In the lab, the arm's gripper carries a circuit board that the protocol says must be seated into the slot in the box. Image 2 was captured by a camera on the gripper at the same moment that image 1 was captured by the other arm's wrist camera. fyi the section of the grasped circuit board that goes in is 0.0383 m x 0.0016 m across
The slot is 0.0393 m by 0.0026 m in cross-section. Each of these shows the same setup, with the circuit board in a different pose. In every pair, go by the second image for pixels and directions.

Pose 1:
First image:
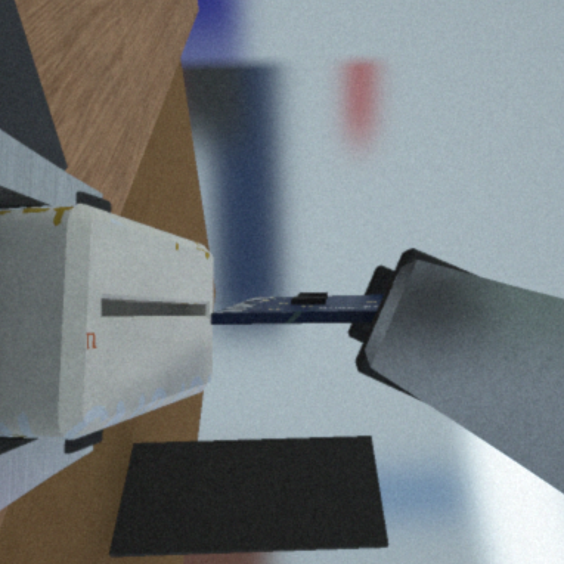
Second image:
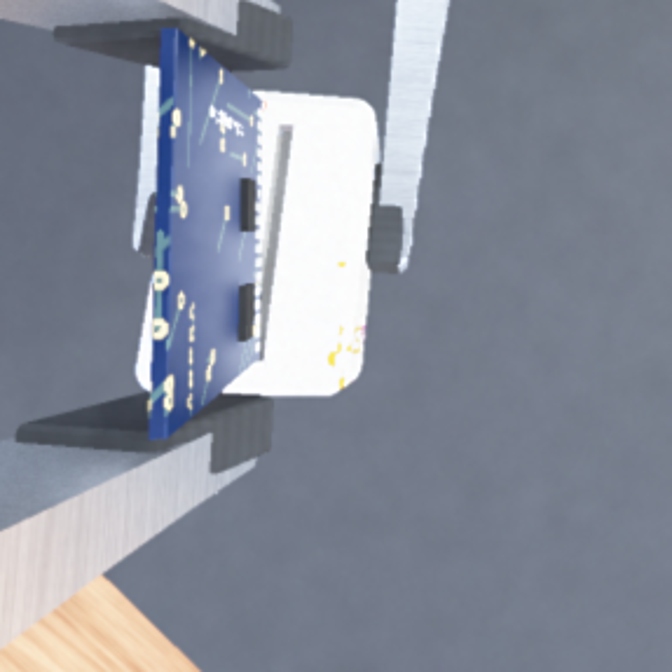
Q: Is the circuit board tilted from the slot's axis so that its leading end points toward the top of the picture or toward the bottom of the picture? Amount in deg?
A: 8° up

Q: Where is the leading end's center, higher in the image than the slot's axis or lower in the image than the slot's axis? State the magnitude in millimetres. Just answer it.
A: 0.0 mm

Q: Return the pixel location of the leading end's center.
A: x=255, y=227

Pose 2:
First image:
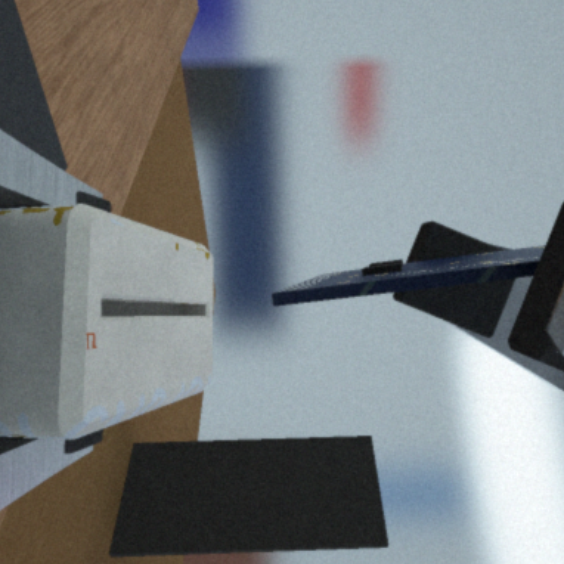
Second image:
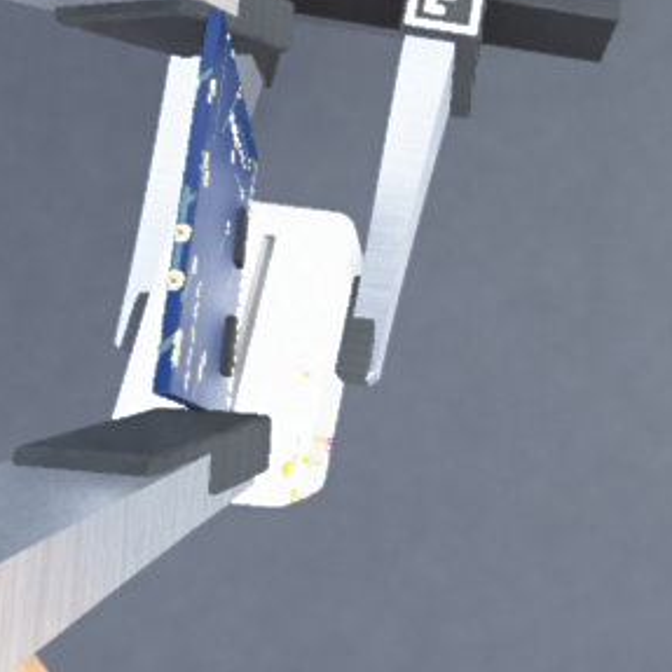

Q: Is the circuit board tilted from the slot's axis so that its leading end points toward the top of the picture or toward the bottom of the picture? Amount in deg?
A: 0°

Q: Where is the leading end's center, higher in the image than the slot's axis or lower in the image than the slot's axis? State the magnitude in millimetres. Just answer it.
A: 6.1 mm higher

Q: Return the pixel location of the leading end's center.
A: x=238, y=278
